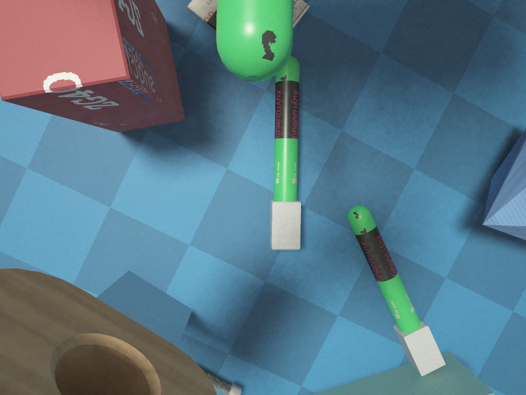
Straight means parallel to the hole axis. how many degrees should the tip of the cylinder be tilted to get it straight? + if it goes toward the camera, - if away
-11°
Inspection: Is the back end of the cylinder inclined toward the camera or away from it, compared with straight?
The back end is inclined 11° away from the camera.
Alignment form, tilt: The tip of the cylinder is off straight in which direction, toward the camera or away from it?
The tip is off straight by 11° toward the camera.
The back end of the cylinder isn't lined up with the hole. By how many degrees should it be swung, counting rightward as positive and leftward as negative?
+32°
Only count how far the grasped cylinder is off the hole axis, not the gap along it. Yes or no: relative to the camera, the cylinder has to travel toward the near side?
Yes
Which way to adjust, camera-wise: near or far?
Near.
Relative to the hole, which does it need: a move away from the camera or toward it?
toward
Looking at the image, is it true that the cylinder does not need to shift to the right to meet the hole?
No
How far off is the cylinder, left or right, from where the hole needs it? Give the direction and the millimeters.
5 mm left
